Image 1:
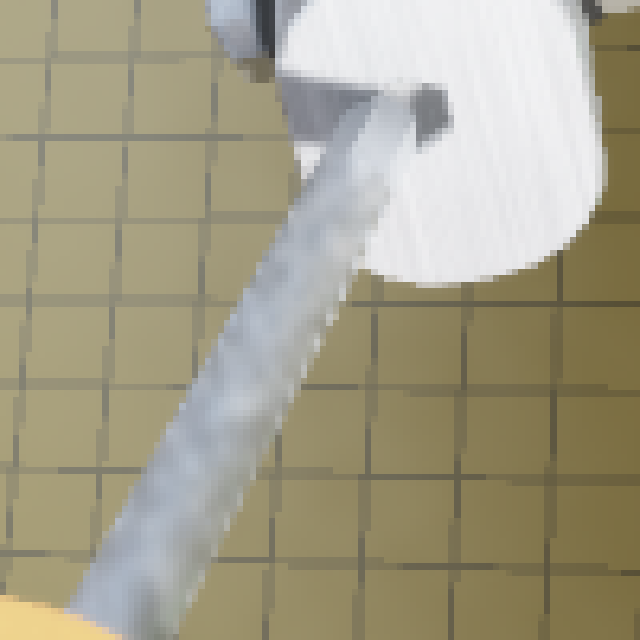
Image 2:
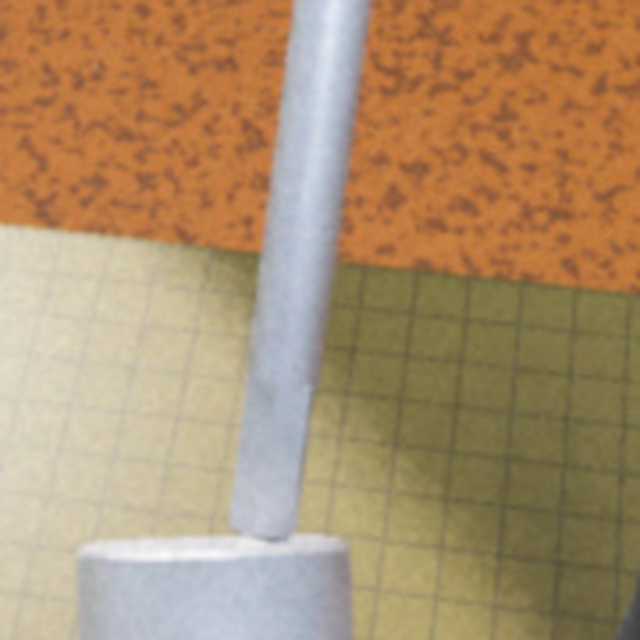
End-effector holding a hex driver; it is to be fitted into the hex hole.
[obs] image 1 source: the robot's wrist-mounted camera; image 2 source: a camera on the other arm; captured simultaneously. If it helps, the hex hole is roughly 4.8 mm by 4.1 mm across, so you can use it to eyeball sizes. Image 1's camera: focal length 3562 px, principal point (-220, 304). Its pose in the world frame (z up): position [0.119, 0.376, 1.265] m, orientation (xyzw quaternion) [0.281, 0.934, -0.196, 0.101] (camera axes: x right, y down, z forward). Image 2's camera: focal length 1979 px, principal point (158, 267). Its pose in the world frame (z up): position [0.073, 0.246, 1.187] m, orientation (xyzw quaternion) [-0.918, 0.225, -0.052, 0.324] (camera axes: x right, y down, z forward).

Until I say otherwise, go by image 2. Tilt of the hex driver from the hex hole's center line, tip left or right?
Left
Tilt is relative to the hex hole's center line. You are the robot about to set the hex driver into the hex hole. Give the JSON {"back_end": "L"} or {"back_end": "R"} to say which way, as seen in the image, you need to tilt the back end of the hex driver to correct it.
{"back_end": "L"}
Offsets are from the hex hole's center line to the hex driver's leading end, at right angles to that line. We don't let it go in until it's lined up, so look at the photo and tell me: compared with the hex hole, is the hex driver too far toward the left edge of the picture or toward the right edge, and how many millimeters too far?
Toward the right edge, 1.4 mm
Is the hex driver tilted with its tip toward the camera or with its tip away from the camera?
It's tilted 17° with its tip away from the camera.
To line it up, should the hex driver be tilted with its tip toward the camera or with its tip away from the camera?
Tilt it 17° with its tip toward the camera.
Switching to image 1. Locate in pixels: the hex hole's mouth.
(407, 116)
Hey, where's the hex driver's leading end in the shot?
(382, 128)
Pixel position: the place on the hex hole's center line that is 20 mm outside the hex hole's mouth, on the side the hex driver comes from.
(420, 346)
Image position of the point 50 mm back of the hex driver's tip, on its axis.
(168, 533)
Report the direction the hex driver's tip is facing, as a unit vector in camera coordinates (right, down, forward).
[0.33, -0.39, 0.86]
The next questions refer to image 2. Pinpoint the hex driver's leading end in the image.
(262, 531)
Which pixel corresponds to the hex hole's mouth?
(239, 543)
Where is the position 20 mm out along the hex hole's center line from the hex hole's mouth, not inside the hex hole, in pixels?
(228, 222)
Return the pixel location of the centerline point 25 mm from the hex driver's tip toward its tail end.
(315, 131)
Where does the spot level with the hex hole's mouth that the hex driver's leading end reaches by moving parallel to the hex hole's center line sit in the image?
(262, 543)
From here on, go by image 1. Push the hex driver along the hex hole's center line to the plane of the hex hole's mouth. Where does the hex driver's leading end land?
(381, 121)
